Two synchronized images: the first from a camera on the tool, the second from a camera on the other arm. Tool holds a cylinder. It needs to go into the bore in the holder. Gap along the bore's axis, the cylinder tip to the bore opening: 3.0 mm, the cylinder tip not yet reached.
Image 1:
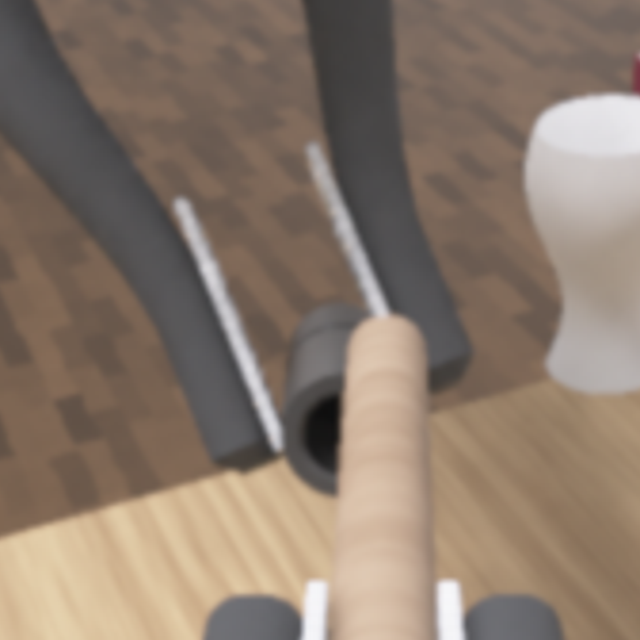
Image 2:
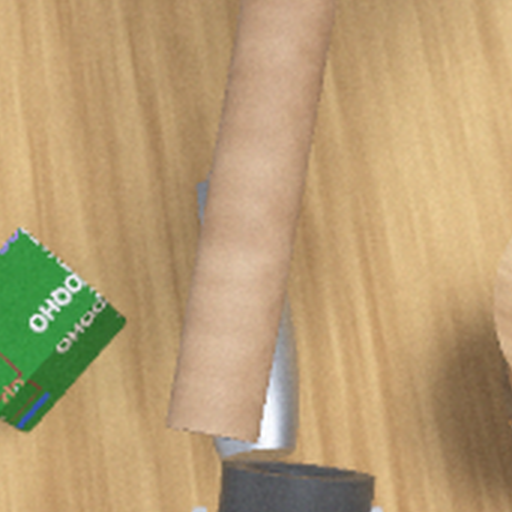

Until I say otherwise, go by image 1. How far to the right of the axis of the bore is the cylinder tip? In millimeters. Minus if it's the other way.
+4.3

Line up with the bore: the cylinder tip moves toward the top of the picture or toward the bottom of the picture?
down

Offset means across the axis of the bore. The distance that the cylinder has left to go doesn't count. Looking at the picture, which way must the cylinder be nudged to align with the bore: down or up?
Down

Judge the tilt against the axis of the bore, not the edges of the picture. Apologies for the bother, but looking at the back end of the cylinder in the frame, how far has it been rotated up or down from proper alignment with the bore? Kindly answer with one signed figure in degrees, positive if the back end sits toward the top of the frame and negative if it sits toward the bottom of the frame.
-7°

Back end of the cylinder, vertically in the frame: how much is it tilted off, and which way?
7°, down

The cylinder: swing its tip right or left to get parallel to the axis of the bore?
left

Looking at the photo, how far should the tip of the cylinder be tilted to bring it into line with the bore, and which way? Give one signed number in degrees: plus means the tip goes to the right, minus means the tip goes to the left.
-2°
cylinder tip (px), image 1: (387,352)
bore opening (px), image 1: (345,436)
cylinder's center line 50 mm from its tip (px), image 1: (384,584)
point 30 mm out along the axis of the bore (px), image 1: (349,531)
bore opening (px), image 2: (298,470)
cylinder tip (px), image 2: (211,435)
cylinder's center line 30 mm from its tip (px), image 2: (275,81)
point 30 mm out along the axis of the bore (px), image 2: (331,129)
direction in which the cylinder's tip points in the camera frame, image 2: [-0.18, 0.98, -0.01]
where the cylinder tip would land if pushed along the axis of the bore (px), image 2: (208,470)
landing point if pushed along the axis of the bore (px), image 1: (385,345)
